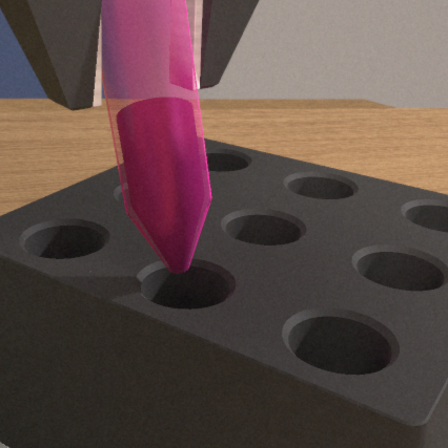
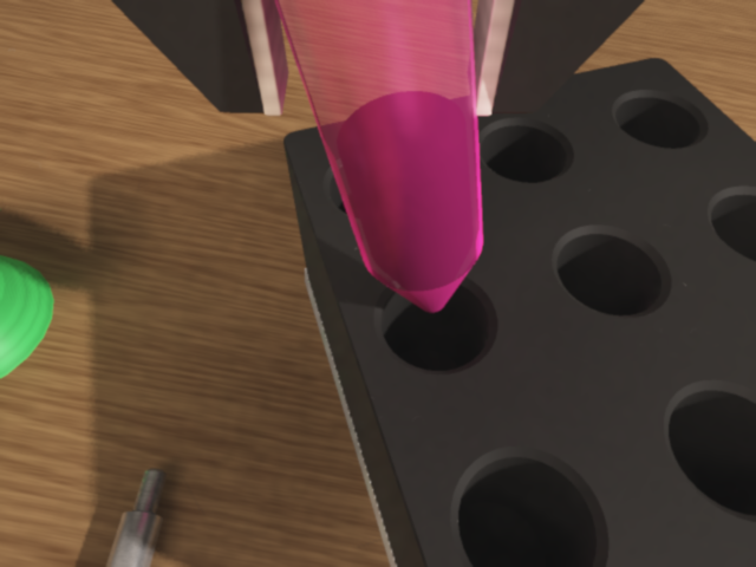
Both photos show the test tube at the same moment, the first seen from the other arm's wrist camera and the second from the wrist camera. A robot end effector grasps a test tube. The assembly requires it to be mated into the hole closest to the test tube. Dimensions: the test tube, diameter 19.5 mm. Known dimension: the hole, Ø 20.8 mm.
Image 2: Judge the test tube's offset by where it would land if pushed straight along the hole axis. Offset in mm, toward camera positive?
-1.5 mm
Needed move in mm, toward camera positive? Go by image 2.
1.5 mm
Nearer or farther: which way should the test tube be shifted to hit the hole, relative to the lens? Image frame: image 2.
Nearer
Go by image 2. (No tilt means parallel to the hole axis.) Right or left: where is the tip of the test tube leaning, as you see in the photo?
right
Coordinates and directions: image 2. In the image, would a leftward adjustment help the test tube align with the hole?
No
